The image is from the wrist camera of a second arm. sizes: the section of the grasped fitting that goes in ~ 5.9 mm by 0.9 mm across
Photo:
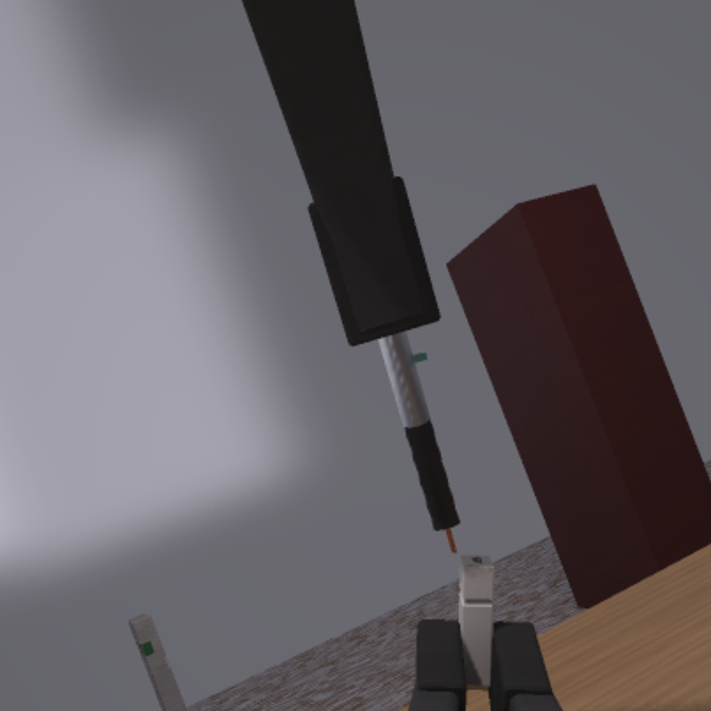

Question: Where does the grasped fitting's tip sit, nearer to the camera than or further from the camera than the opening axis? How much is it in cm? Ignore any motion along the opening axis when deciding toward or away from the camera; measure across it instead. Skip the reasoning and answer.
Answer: Further, 0.01 cm
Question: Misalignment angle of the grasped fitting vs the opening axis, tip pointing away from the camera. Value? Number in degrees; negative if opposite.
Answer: 10.4
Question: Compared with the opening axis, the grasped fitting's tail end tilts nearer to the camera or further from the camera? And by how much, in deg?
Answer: Nearer, 10.4 deg
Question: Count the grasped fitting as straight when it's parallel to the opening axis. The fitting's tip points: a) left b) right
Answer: b
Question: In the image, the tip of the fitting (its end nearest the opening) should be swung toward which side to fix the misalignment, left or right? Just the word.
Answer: left
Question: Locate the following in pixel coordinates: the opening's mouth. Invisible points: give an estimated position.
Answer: (477, 559)
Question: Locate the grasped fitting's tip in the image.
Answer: (453, 548)
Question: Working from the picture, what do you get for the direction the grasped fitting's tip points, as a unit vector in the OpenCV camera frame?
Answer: [0.28, 0.94, 0.21]
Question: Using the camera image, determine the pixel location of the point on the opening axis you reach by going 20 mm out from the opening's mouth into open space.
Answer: (480, 455)
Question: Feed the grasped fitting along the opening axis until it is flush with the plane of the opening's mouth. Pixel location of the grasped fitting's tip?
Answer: (453, 558)
